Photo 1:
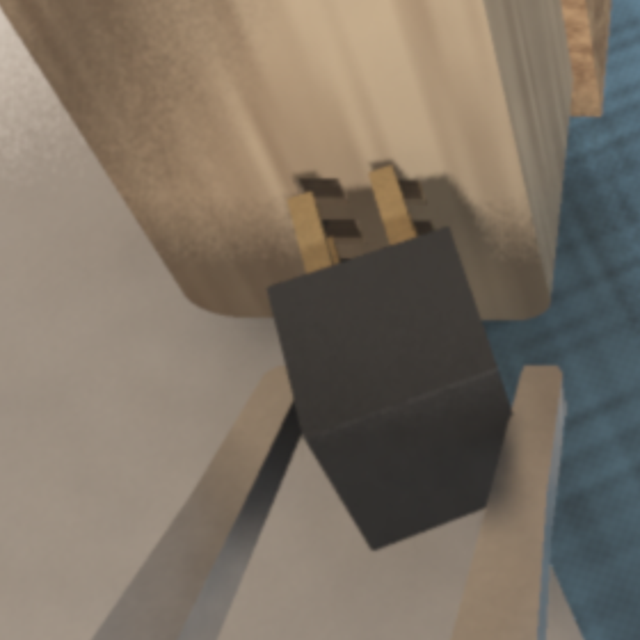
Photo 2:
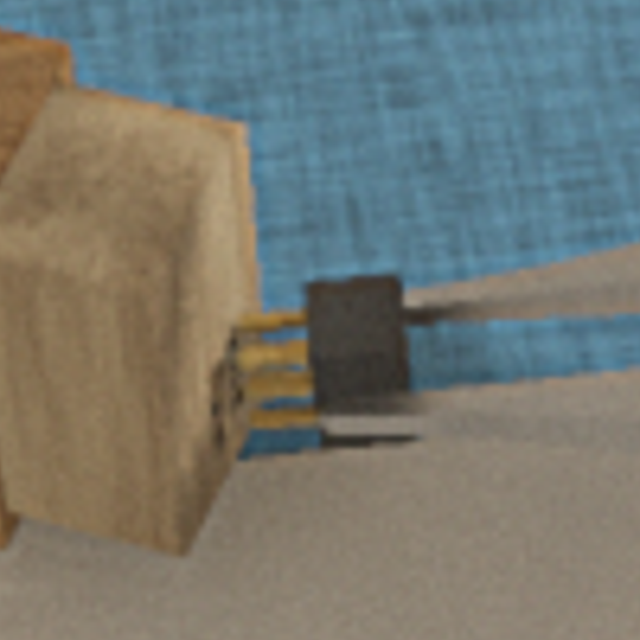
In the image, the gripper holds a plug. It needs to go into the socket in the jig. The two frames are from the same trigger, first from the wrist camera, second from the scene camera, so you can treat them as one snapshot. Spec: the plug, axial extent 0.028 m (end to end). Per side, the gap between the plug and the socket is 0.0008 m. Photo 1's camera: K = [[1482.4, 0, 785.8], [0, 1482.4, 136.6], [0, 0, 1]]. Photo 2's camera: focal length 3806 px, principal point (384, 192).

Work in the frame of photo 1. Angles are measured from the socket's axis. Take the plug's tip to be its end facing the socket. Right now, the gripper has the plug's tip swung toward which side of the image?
Left

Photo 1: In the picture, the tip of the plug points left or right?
left

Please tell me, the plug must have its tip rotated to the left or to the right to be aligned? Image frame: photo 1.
To the right.

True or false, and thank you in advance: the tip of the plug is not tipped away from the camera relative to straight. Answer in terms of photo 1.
False

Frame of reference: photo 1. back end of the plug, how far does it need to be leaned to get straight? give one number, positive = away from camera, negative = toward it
+10°

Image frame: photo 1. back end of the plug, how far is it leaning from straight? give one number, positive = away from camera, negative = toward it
-10°

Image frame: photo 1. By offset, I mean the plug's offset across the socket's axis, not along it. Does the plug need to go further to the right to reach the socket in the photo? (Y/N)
Y

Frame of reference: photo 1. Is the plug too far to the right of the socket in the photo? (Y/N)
N

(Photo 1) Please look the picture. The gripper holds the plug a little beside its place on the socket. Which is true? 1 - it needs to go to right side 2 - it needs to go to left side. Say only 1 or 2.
1

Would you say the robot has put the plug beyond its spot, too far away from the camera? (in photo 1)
No

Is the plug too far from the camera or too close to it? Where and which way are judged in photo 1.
Too close to the camera, by 5 mm.

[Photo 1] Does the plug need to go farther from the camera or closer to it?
Farther from the camera, by 5 mm.
